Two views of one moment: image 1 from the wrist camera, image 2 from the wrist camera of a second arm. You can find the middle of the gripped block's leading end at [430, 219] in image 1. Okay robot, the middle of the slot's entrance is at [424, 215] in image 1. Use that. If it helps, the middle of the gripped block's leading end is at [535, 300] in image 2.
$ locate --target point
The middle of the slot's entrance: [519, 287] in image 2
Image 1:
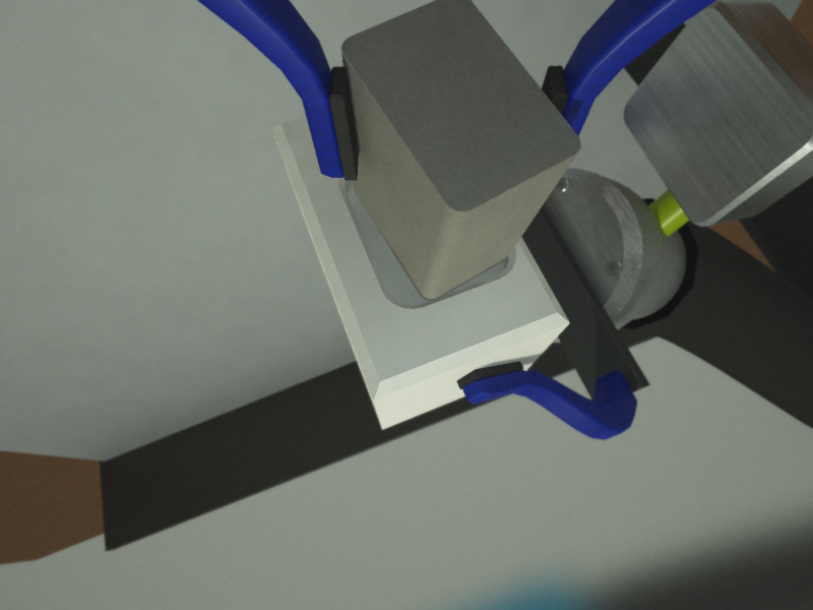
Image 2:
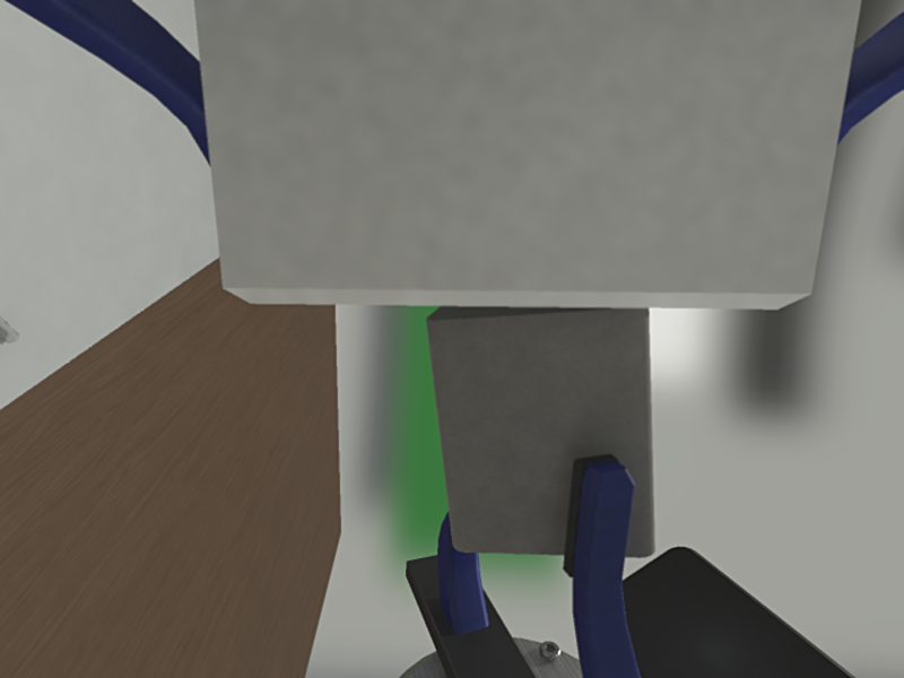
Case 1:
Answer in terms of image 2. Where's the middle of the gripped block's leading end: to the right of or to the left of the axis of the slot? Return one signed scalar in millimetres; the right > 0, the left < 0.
2.7

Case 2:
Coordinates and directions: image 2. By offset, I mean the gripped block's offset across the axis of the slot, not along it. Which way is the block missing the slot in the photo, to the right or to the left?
It's missing it to the right.

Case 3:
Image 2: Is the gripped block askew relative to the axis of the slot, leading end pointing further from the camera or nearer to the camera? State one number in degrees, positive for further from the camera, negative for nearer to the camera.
0

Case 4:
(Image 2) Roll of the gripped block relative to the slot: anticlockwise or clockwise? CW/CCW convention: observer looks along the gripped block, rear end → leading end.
Anticlockwise

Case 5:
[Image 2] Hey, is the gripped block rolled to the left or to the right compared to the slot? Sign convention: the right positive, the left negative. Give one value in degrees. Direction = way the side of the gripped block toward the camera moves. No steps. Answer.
-10

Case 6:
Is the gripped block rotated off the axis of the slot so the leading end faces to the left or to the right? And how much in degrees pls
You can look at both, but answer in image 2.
Left, 6°

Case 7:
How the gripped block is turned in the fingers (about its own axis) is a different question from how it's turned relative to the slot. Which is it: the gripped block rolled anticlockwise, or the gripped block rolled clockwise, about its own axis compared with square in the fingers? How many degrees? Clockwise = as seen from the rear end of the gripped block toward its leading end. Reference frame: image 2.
Anticlockwise, 31°
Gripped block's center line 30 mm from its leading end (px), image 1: [450, 134]
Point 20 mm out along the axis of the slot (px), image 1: [428, 156]
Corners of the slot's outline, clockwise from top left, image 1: [337, 169], [447, 134], [518, 265], [397, 310]
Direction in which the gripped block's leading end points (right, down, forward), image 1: [-0.06, 0.29, 0.96]
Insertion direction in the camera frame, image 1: [0.00, 0.38, 0.92]
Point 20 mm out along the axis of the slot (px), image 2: [514, 404]
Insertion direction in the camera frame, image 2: [0.00, -0.97, -0.24]
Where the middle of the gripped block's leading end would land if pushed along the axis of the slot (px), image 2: [536, 287]
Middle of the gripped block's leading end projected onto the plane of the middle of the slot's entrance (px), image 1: [429, 224]
